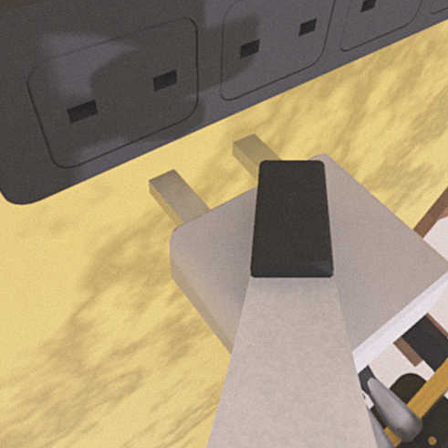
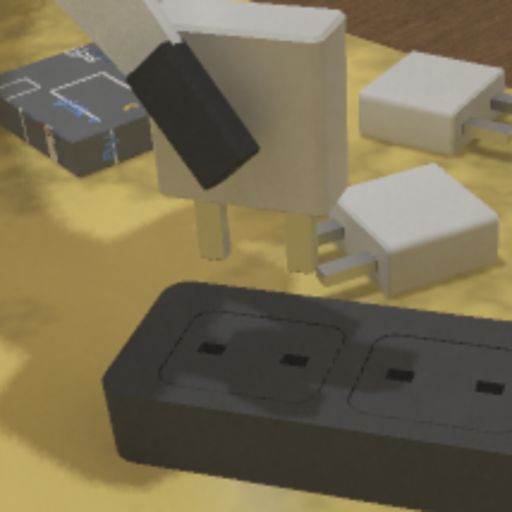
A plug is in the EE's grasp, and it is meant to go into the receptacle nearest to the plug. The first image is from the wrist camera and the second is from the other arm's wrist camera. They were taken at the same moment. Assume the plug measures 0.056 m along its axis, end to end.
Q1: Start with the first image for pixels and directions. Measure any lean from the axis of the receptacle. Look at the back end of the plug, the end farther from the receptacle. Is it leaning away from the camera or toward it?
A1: Toward it

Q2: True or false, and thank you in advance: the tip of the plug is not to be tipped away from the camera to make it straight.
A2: True

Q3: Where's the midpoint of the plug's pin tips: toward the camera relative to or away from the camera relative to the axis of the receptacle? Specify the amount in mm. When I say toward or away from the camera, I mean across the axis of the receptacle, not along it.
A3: 2.6 mm away

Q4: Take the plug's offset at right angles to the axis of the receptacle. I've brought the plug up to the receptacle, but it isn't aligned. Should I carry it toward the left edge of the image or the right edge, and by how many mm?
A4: The left edge, 3.5 mm

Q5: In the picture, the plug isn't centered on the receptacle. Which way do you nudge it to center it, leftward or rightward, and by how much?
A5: Leftward, 3.5 mm

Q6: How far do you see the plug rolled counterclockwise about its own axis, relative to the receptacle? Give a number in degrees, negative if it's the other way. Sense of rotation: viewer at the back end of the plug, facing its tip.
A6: -2.5

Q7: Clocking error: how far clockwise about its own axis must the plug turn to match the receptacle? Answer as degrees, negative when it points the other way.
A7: -2.5
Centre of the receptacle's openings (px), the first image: (125, 95)
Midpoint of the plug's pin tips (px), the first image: (203, 160)
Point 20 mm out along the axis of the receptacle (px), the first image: (169, 145)
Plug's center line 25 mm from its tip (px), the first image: (272, 233)
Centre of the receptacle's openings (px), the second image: (252, 354)
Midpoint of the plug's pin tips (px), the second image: (259, 263)
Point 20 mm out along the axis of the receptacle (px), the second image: (245, 285)
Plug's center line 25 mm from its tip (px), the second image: (251, 161)
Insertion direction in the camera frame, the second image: [0.05, 0.71, 0.70]
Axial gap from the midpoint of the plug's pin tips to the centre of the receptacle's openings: 27.2 mm
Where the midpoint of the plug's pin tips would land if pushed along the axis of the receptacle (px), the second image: (267, 358)
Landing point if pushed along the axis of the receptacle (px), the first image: (141, 92)

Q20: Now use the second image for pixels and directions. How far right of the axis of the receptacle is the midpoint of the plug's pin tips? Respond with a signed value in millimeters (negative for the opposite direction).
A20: 3.7

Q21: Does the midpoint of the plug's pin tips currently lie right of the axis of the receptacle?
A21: Yes

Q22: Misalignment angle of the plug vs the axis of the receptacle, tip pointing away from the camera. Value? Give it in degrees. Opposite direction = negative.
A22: -1.9
